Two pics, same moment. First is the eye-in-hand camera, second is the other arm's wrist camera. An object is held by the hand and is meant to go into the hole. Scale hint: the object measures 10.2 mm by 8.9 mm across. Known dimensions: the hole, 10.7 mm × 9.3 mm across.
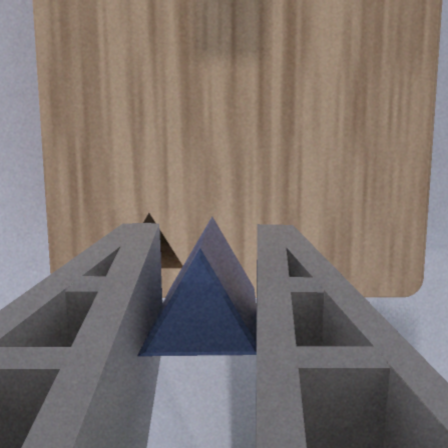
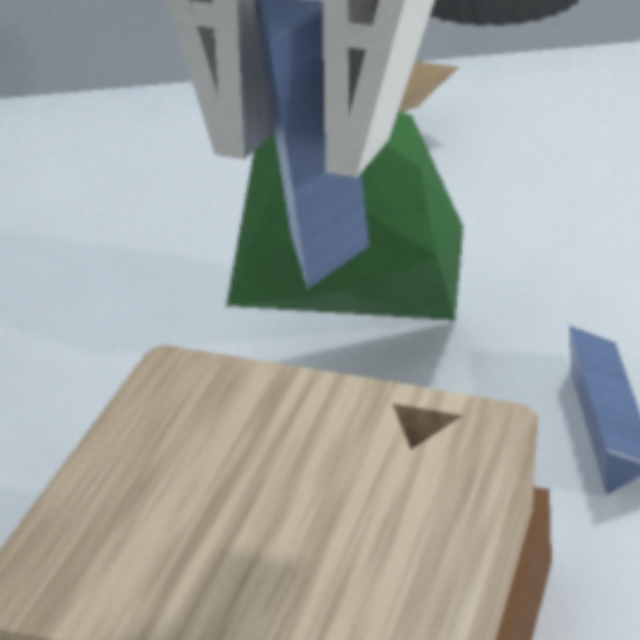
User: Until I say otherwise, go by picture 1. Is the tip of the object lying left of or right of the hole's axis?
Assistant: right
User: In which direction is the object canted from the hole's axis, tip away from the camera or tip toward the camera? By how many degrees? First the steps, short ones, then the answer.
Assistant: Tip at (212, 263)
30 mm back along its center line: (203, 306)
If it were straight, that would be at (198, 369)
The difference has a component of 60.6 px toward the camera
At about 10.37 px/mm, that's 60.6 / 10.37 = 5.8 mm
Its back end leans asin(5.8 / 30) = 11° that way, so its tip points away from the camera
=> away, 11°
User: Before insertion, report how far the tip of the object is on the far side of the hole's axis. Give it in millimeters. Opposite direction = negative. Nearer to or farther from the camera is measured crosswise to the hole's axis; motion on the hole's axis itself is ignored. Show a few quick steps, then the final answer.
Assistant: Picture 1: tip at (212, 263), hole at (150, 249)
Picture 2: tip at (323, 258), hole at (422, 422)
Let g be the gap along the axis, d the offset away from picture 1's camera, and s the offset to the right in picture 1
s ≈ 8.7 mm
In picture 1 it looks -0.9 mm out along the axis: 0.32 g + 0.94 d - 0.09 s = -0.9
In picture 2 it looks 20.4 mm out along the axis: 0.77 g + 0.56 d + 0.31 s = 20.4
Solving: g = 30.7 mm, d = -10.6 mm
=> -10.6
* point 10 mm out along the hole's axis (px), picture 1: (142, 270)
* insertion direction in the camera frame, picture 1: [-0.08, -0.29, 0.95]
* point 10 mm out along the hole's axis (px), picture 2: (423, 365)
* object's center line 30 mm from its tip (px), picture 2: (295, 63)
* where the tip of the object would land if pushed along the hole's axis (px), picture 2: (328, 445)
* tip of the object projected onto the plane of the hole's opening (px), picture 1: (220, 201)
